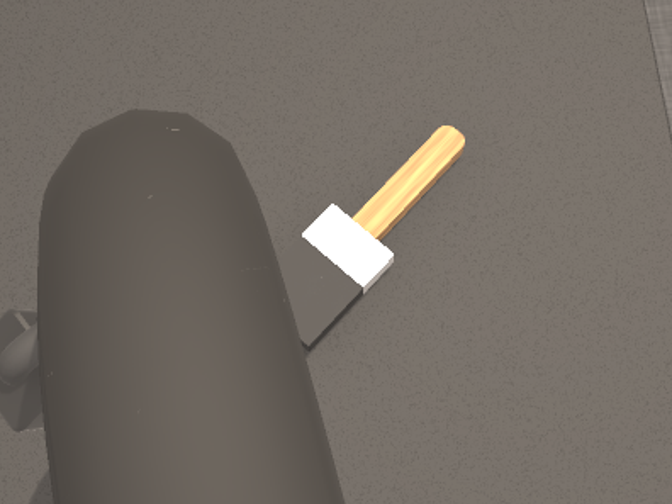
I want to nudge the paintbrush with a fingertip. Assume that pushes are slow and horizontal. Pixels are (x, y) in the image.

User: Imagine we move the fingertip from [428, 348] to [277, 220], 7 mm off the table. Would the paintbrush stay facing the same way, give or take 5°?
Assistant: No
